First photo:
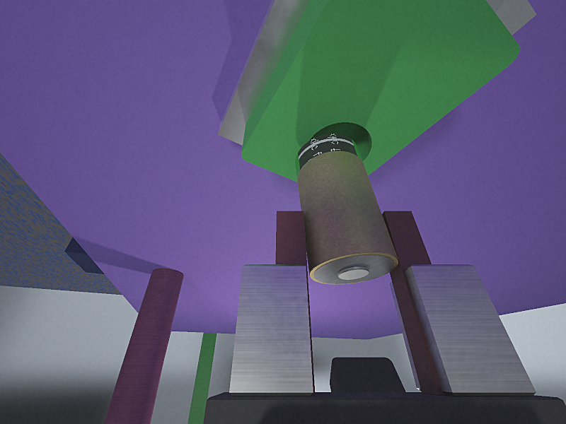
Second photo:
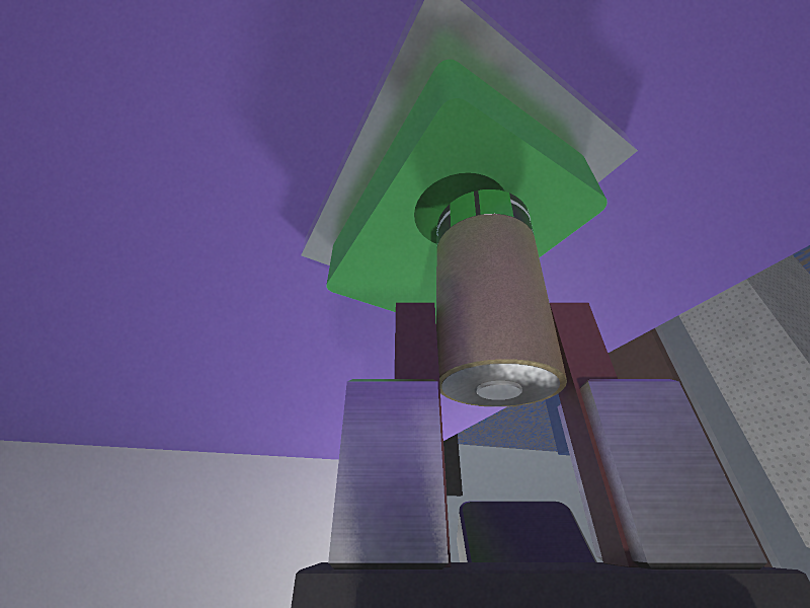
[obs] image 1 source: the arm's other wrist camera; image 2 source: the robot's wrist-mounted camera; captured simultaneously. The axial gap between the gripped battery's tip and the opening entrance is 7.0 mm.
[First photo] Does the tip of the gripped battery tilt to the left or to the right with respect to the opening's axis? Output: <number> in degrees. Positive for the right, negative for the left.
-3
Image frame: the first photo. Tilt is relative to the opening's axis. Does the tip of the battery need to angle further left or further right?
Further right
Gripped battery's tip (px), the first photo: (326, 159)
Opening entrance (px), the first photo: (338, 150)
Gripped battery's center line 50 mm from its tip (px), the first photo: (346, 245)
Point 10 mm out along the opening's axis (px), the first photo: (340, 163)
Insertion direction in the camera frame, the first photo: [0.00, -0.82, 0.57]
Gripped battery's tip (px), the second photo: (482, 227)
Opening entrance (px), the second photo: (460, 214)
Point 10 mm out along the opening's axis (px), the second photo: (463, 232)
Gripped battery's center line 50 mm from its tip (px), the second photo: (494, 350)
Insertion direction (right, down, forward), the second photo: [0.00, -0.82, 0.57]
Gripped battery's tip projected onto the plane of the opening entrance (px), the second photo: (479, 214)
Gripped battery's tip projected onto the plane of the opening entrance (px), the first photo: (324, 150)
